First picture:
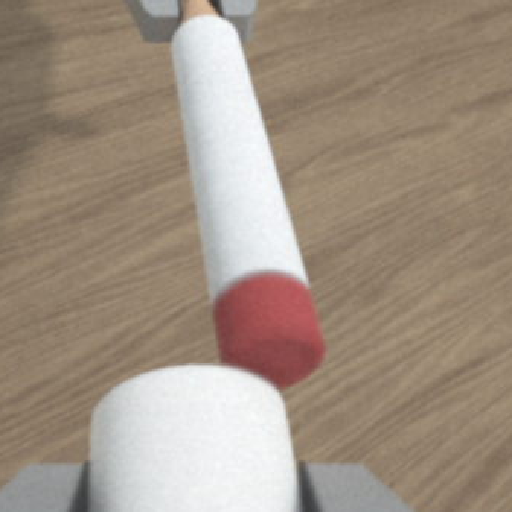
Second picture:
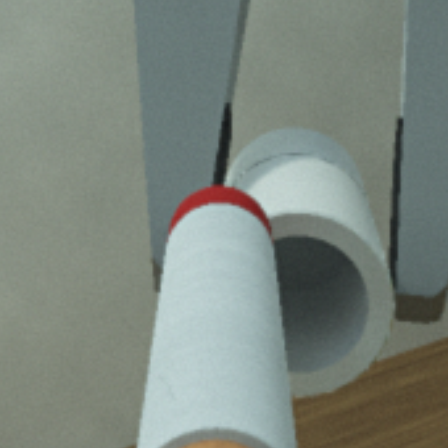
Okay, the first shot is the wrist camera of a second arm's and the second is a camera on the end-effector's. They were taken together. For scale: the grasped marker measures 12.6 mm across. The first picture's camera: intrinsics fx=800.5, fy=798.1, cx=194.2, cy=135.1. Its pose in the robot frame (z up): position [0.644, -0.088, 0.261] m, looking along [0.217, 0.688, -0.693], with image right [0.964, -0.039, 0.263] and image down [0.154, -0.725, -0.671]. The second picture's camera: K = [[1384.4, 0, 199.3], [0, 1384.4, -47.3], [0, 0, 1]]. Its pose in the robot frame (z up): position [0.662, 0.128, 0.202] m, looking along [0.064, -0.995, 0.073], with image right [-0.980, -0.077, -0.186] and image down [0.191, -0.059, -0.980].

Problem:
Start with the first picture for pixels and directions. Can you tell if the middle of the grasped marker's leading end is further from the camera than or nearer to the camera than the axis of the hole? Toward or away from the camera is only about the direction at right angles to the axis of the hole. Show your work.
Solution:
The first picture: leading end at [274, 365], hole at [188, 417]
The second picture: leading end at [220, 233], hole at [299, 304]
Let g be the gap along the axis, d the offset away from the first picture's camera, and s the offset to the right in the first picture
s ≈ 11.0 mm
In the first picture it looks 5.2 mm out along the axis: 0.87 g - 0.49 d + 0.03 s = 5.2
In the second picture it looks -8.7 mm out along the axis: 0.28 g + 0.94 d - 0.19 s = -8.7
Solving: g = 1.4 mm, d = -7.4 mm
=> nearer

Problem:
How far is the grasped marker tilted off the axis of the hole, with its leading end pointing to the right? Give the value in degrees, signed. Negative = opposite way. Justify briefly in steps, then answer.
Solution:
Leading end at [274, 365]
50 mm back along its center line: [219, 111]
If it were straight, that would be at [232, 100]
The difference has a component of 14.0 px to the left
At about 6.05 px/mm, that's 14.0 / 6.05 = 2.3 mm
Its tail end leans asin(2.3 / 50) = 3° that way, so its leading end points to the right
=> +3

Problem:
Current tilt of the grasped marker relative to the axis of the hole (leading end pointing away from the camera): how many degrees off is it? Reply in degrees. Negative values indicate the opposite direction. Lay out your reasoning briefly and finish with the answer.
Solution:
Leading end at [274, 365]
50 mm back along its center line: [219, 111]
If it were straight, that would be at [232, 100]
The difference has a component of 9.1 px further from the camera
At about 4.66 px/mm, that's 9.1 / 4.66 = 2.0 mm
Its tail end leans asin(2.0 / 50) = 2° that way, so its leading end points nearer to the camera
=> -2

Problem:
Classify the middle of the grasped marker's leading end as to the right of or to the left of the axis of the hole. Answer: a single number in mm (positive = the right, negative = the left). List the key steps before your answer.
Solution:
Leading end at [274, 365], hole at [188, 417]
Gap along the axis ≈ 1.4 mm
Pushed straight in, it lands at [276, 375]
Its miss has a component of 92.1 px to the right
Scale that way ≈ 8.38 px/mm
Offset = 92.1 / 8.38 = 11.0 mm
=> +11.0
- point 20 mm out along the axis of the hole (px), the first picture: [180, 287]
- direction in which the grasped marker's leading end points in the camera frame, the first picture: [0.11, 0.62, -0.78]
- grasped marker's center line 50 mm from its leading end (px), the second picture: [217, 397]
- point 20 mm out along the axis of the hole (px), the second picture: [301, 357]
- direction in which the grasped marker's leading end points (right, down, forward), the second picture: [0.02, -0.08, 1.00]
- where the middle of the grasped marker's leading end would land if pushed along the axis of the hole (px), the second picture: [220, 231]

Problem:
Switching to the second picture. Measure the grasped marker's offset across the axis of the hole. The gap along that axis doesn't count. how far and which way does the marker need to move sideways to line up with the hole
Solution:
9.7 mm right

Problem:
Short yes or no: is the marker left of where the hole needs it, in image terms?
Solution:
Yes
